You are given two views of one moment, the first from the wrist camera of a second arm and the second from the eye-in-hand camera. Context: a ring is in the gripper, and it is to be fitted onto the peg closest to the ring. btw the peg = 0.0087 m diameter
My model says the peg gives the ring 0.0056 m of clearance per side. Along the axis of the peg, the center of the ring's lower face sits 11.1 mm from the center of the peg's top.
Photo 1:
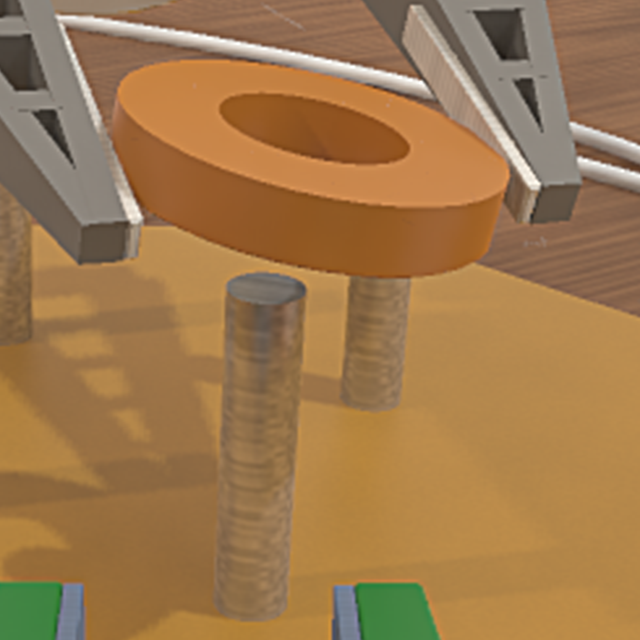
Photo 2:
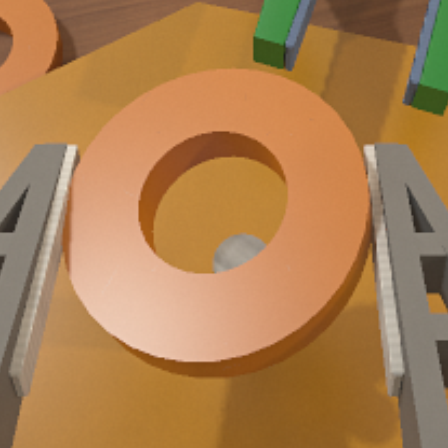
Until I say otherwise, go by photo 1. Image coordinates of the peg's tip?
(266, 288)
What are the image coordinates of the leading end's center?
(298, 195)
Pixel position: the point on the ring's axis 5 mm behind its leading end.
(309, 150)
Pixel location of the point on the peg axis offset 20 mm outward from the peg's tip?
(275, 107)
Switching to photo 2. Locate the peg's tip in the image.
(242, 262)
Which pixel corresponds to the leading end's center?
(223, 222)
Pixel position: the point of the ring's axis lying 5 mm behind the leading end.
(216, 206)
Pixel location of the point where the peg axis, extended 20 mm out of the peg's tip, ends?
(238, 211)
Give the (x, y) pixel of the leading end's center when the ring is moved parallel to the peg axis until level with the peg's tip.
(227, 249)
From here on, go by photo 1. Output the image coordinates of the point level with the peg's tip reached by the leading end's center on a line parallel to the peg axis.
(292, 293)
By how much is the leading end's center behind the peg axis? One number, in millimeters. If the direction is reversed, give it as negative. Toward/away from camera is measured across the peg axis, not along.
-1.0
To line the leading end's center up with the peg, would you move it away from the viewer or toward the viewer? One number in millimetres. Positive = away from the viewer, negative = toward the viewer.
1.0
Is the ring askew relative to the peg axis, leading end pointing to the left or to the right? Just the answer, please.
Left
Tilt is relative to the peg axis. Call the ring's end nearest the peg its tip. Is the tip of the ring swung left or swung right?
It's swung left.
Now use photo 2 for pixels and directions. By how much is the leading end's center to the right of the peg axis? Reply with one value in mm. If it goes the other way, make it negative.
-2.0
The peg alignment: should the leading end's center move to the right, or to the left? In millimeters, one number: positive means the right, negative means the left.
2.0
